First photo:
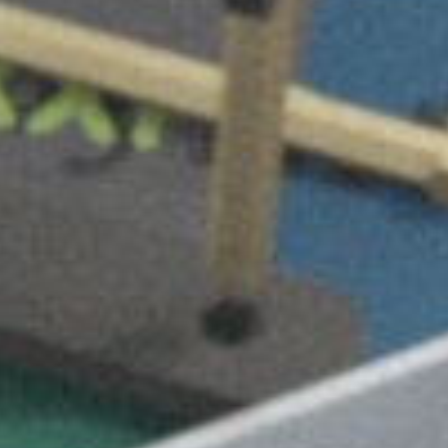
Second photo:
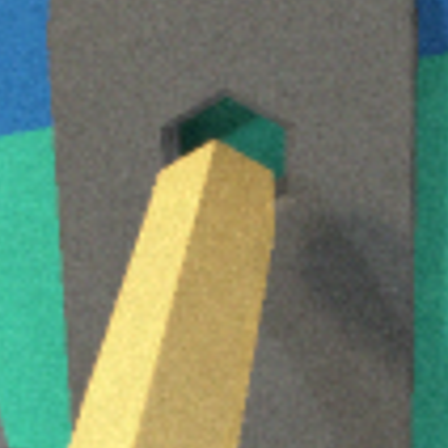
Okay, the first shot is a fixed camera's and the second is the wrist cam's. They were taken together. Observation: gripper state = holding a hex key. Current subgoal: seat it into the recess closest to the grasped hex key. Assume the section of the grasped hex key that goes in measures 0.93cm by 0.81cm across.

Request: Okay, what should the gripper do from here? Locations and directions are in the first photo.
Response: It's lined up and straight, so push it straight in.
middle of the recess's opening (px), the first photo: (229, 320)
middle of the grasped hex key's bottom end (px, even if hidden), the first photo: (236, 272)
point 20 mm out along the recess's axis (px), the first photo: (239, 223)
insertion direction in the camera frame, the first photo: [-0.09, 0.63, 0.77]
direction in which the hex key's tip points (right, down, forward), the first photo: [-0.09, 0.63, 0.77]
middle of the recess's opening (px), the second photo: (228, 164)
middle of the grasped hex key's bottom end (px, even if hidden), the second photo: (218, 201)
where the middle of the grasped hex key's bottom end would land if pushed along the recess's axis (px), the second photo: (228, 160)
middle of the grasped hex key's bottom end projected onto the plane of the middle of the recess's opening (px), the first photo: (231, 320)
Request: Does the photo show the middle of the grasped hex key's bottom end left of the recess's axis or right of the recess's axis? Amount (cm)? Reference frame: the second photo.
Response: left, 0.01 cm
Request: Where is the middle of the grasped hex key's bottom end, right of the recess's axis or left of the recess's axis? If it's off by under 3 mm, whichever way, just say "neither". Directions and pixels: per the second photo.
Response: neither
